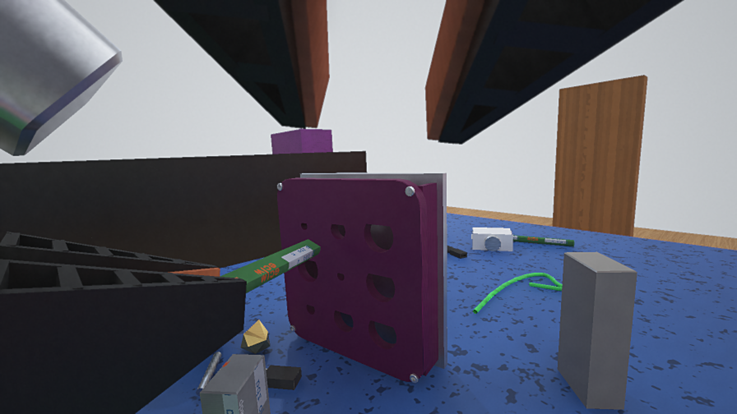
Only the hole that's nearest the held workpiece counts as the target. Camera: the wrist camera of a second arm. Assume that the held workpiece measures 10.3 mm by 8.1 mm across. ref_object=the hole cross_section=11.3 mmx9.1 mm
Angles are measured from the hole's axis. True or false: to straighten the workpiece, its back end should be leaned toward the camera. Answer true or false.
false
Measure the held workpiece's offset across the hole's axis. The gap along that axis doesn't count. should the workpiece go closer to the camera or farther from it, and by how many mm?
closer to the camera, 7.8 mm
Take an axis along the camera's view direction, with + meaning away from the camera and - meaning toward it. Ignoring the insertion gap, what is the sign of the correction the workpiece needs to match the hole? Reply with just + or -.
-
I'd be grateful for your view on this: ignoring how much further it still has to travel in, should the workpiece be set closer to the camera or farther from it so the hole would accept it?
closer
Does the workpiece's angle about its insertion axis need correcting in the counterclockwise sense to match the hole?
Yes.
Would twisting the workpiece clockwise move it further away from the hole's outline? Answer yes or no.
Yes
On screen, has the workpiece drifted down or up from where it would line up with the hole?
Down
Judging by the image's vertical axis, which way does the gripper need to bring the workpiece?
Up
